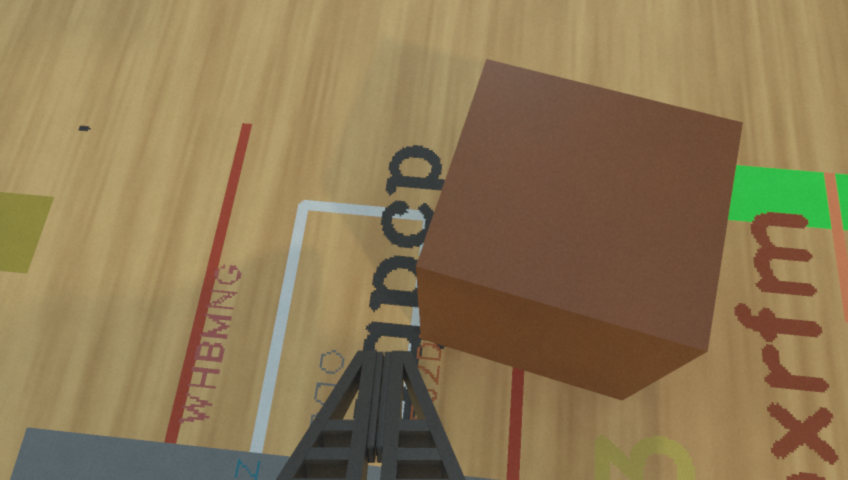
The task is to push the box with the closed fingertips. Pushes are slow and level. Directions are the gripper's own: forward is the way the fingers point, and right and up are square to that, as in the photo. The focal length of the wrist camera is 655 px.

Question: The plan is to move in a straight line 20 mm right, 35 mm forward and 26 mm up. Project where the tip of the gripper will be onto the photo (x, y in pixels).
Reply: (477, 172)

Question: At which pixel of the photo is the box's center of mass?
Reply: (560, 245)

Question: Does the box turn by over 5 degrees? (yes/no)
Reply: yes

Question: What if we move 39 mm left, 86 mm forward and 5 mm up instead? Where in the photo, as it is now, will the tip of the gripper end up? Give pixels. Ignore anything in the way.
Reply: (279, 162)

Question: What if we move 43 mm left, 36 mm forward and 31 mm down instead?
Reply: (243, 353)

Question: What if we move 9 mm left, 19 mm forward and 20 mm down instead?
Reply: (355, 365)

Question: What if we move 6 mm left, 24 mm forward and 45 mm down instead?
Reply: (376, 424)

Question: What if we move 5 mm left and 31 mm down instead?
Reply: (366, 461)

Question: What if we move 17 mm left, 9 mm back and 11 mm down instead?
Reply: (300, 428)

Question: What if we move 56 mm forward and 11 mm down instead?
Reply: (398, 255)
